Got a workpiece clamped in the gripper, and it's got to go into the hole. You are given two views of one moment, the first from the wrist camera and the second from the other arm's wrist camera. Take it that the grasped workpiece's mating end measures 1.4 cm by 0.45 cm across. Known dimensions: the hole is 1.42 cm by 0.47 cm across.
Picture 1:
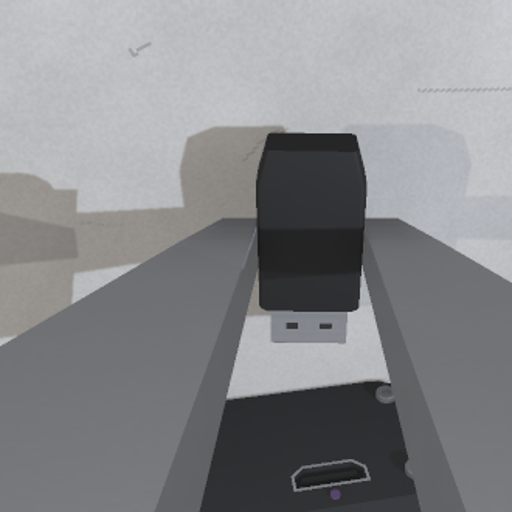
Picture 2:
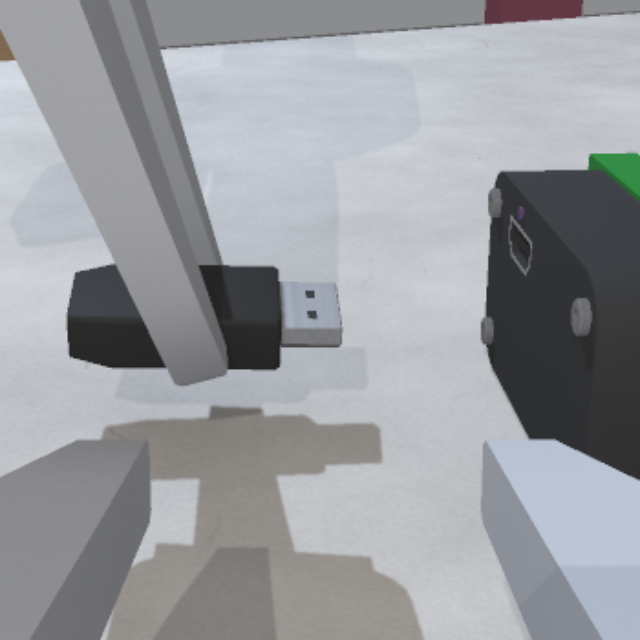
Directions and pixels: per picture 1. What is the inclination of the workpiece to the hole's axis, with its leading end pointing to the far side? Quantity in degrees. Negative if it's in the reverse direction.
2

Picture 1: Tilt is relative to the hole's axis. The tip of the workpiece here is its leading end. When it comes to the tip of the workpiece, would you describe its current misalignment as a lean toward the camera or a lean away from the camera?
Away

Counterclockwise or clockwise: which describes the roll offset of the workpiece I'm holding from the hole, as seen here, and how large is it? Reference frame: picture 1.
Clockwise, 11°.

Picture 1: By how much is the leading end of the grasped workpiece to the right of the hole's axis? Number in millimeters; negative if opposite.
-4.3

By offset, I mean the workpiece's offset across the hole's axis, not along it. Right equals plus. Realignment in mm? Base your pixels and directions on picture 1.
4.3 mm

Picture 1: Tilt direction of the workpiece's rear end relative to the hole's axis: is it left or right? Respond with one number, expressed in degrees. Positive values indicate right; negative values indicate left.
1

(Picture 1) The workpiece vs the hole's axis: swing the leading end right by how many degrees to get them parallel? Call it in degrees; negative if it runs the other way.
1

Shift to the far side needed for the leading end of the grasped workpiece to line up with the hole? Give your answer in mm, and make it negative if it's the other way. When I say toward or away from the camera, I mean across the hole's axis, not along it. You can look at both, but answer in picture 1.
-9.0

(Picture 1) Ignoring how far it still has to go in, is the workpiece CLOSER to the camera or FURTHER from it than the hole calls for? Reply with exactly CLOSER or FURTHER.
FURTHER
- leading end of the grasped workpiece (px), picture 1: (308, 335)
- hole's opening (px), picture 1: (329, 474)
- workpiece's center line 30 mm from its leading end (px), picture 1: (311, 196)
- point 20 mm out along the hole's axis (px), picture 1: (331, 399)
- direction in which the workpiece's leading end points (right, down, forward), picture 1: [-0.02, 0.84, 0.54]
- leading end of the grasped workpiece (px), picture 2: (338, 318)
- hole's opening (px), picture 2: (519, 247)
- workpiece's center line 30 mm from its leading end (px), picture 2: (138, 315)
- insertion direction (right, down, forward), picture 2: [1.00, -0.03, 0.06]
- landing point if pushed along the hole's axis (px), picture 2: (518, 313)
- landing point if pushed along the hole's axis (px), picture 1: (308, 439)
